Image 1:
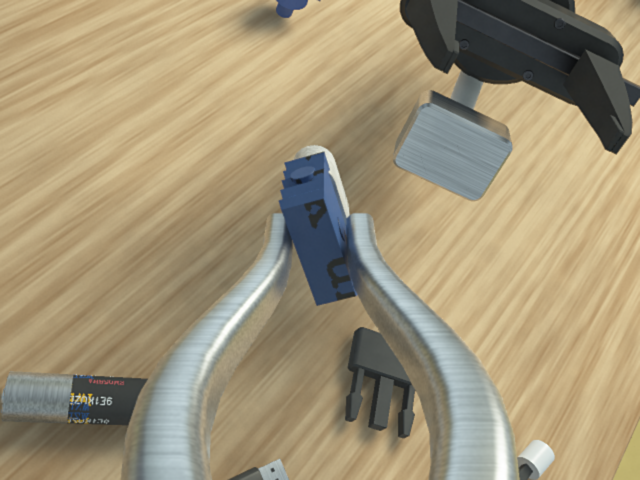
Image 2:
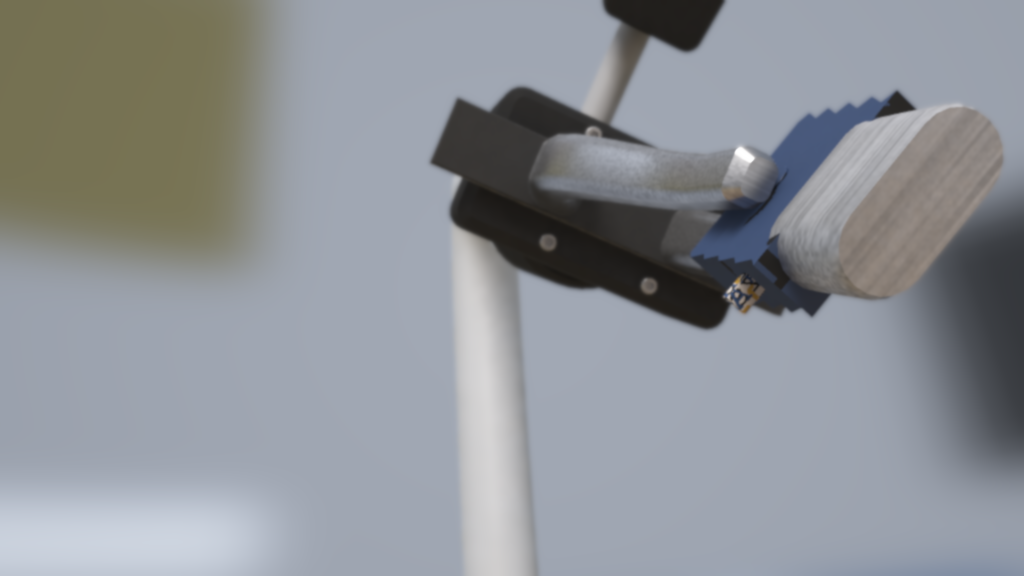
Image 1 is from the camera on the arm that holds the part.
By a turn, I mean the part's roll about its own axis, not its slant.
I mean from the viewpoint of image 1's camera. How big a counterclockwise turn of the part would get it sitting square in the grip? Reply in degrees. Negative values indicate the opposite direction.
-17

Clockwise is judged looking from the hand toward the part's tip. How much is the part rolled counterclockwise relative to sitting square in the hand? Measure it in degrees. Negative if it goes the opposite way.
+17

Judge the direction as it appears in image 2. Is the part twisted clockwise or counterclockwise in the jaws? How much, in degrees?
17° clockwise
